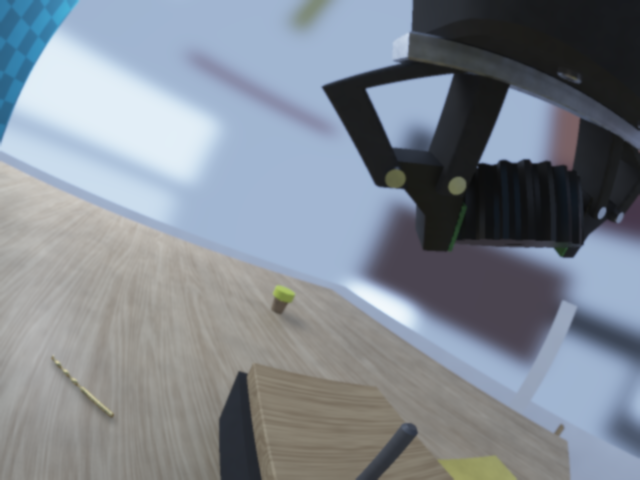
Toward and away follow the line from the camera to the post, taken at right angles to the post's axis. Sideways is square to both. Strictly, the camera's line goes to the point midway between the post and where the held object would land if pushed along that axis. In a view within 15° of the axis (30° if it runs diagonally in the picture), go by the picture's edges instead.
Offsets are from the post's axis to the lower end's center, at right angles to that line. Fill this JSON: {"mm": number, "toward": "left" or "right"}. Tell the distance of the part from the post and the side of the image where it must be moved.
{"mm": 2, "toward": "left"}
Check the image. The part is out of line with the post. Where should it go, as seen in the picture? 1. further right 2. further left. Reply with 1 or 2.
2
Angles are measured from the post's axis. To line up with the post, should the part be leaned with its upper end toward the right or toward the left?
Its upper end should be leaned toward the right.
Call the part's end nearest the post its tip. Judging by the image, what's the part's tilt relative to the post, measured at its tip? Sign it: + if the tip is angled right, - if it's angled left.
19°
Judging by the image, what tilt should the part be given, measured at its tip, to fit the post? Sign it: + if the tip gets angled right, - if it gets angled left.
-19°
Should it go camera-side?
Yes.
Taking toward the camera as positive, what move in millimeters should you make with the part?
9 mm
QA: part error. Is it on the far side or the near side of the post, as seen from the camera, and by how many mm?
Far side, 9 mm
